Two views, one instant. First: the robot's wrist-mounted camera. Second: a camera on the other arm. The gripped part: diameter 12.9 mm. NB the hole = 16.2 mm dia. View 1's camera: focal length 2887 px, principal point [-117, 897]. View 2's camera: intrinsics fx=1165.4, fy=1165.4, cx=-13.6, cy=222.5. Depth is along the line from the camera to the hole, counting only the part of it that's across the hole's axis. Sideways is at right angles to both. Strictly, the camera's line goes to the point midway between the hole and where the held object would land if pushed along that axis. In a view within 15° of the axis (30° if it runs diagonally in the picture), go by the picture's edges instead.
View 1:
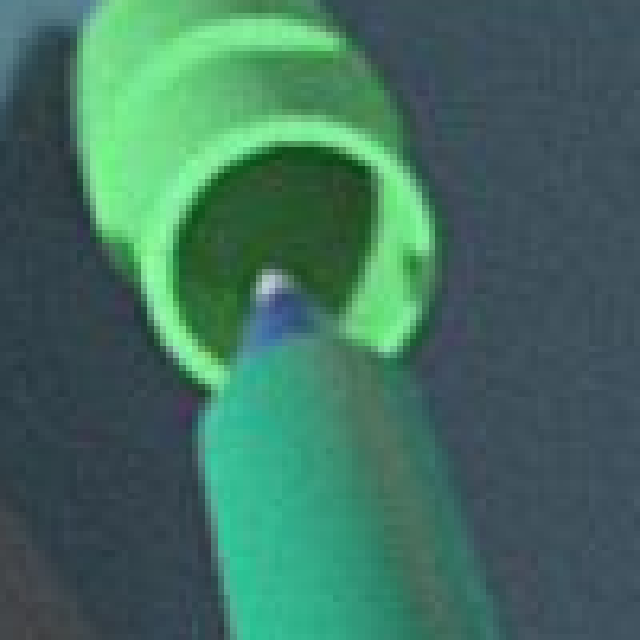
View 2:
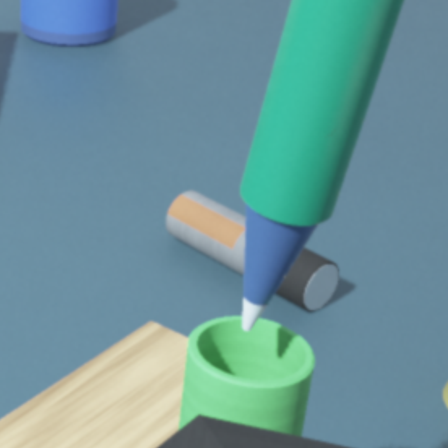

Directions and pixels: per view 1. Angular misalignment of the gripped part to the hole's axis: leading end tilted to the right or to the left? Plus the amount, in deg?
4 degrees right

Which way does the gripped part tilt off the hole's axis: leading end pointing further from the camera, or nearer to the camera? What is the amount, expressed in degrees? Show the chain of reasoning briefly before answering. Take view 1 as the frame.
If it were straight, the gripped part would be seen about 16° from end-on
It's seen about 23° from end-on
Its tail end leans 23 - 16 = 7° further from the camera, so its leading end points nearer to the camera
Final answer: 7 degrees nearer

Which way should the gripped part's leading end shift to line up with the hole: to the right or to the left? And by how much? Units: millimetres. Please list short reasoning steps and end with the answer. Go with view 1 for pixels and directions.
Leading end at [273, 280], hole at [291, 264]
Gap along the axis ≈ 4.4 mm
Pushed straight in, it lands at [265, 264]
Its miss has a component of 23.1 px to the left
Scale that way ≈ 15.62 px/mm
Offset = 23.1 / 15.62 = 1.5 mm
Final answer: 1.5 mm right

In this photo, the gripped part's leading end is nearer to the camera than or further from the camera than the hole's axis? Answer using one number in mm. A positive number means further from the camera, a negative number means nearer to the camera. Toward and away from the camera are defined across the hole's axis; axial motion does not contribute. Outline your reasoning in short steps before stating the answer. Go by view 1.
View 1: leading end at [273, 280], hole at [291, 264]
View 2: leading end at [247, 328], hole at [250, 348]
Let g be the gap along the axis, d the offset away from view 1's camera, and s the offset to the right in view 1
s ≈ -1.5 mm
In view 1 it looks 0.3 mm out along the axis: 0.27 g + 0.96 d + 0.01 s = 0.3
In view 2 it looks 2.9 mm out along the axis: 0.84 g - 0.03 d + 0.54 s = 2.9
Solving: g = 4.4 mm, d = -0.9 mm
Final answer: -0.9
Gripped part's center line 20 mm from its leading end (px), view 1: [307, 414]
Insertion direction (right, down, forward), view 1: [0.01, -0.44, 0.90]
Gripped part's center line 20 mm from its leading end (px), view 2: [280, 217]
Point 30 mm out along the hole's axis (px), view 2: [276, 168]
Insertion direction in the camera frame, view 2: [-0.01, 0.88, 0.47]
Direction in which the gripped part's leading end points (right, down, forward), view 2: [-0.11, 0.82, 0.56]
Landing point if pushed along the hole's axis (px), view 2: [243, 353]

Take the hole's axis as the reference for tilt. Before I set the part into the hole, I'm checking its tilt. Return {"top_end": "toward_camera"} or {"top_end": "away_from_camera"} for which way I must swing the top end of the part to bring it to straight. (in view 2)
{"top_end": "away_from_camera"}
